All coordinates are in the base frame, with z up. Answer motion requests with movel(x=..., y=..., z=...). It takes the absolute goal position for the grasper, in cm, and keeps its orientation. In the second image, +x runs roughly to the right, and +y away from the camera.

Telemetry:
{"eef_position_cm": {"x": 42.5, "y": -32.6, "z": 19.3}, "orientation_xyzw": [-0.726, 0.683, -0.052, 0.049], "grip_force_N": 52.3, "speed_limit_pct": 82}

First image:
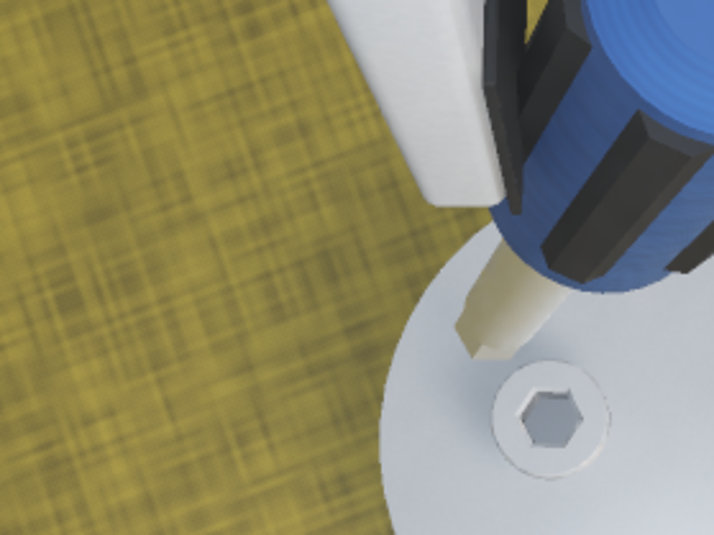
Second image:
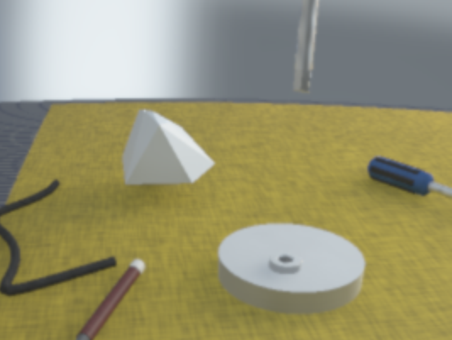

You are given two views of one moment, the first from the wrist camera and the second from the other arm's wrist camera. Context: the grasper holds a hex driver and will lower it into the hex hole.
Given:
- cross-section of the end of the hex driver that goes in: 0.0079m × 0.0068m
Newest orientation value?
[-0.726, 0.683, -0.052, 0.049]

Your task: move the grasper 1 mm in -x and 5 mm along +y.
movel(x=42.4, y=-32.1, z=19.3)
